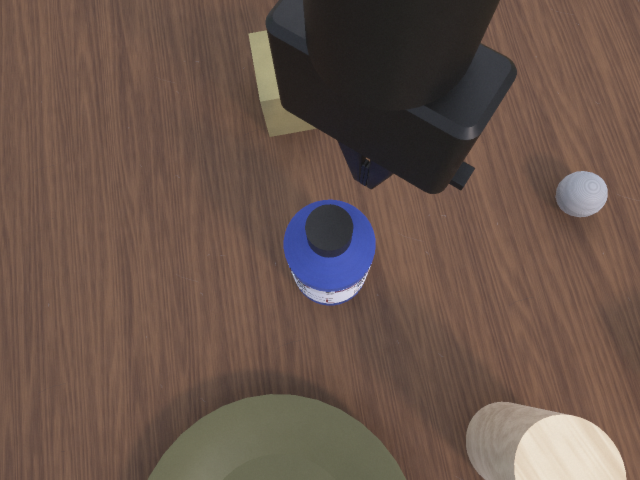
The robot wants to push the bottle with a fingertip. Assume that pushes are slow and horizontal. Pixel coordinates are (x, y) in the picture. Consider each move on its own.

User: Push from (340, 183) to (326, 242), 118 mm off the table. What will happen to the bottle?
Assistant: It starts to tip over.

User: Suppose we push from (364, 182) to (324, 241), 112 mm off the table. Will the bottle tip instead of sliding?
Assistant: Yes
